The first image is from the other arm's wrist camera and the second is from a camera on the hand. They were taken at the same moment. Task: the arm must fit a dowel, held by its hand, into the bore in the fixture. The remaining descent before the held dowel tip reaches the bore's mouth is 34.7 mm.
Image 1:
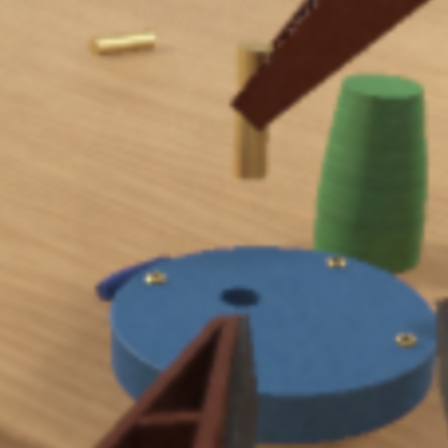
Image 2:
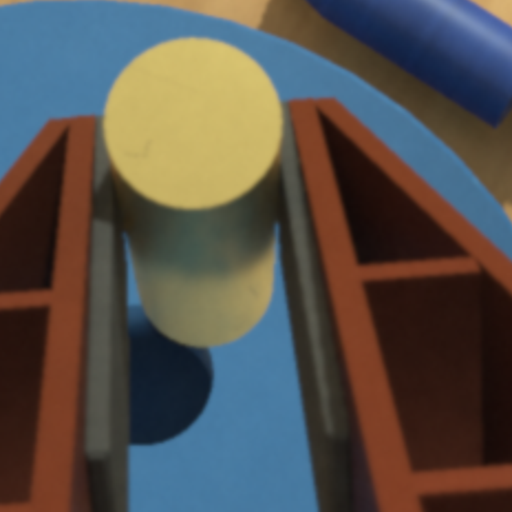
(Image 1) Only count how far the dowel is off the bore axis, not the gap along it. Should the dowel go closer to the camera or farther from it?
Closer
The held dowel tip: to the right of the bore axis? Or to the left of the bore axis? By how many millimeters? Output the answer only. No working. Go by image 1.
right, 1.2 mm
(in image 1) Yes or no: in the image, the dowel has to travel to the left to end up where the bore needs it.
Yes
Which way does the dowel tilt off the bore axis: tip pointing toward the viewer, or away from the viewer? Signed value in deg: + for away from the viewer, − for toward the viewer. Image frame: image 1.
0
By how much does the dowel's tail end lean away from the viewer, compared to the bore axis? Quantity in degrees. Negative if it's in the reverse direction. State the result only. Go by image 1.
0
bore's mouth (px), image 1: (240, 297)
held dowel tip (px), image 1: (249, 175)
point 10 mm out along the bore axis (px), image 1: (242, 265)
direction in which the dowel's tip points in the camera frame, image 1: [-0.09, 0.86, 0.51]
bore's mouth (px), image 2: (141, 374)
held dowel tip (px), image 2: (205, 280)
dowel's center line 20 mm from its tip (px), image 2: (199, 201)
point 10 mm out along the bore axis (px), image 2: (136, 350)
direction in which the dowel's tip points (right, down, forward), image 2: [0.01, 0.24, 0.97]
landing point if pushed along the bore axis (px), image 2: (212, 376)
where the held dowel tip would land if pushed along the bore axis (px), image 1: (245, 288)
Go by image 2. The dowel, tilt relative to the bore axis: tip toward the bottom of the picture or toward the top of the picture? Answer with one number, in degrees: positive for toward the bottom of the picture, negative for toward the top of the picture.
0
